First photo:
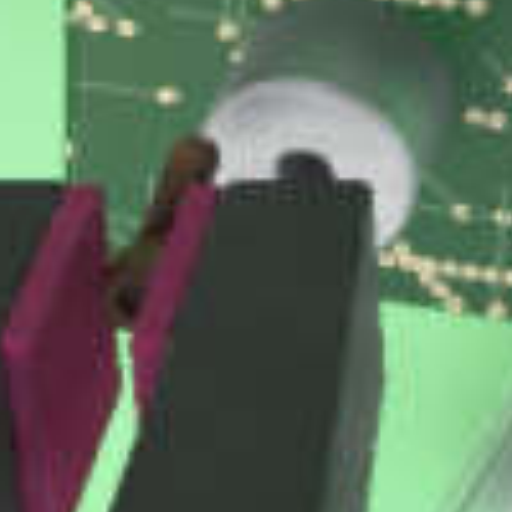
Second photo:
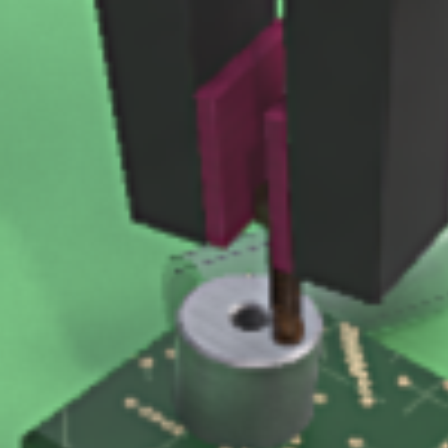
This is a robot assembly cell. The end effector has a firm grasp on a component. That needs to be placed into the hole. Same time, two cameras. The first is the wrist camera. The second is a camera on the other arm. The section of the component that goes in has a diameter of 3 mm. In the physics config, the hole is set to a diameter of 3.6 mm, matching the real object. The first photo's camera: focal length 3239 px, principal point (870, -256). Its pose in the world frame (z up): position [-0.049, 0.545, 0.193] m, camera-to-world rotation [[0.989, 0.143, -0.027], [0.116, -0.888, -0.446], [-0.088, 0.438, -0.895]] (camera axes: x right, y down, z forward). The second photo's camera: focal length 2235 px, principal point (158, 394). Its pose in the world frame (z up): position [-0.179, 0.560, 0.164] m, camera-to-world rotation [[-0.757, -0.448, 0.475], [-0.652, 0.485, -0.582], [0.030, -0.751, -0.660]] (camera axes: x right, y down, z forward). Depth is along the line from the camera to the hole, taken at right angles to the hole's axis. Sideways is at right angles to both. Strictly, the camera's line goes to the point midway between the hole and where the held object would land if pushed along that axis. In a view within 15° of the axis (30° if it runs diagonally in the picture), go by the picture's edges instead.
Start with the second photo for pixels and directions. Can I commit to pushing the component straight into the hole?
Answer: Not yet. Swing the component's tail end 6° right, pivoting on its tip. Move the component 3.6 mm left and 5.2 mm farther from the camera. Then push it straight in.
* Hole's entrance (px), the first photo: (303, 178)
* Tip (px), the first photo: (197, 154)
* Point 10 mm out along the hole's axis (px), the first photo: (261, 275)
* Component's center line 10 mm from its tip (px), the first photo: (163, 243)
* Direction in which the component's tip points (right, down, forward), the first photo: [0.00, -0.38, 0.92]
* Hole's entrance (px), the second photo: (249, 317)
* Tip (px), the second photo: (287, 337)
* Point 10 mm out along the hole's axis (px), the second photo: (256, 230)
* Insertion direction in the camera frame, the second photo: [-0.03, 0.75, 0.66]
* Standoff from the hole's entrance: 2.2 mm
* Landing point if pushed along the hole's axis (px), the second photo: (286, 356)
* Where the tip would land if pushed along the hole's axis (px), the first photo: (207, 134)
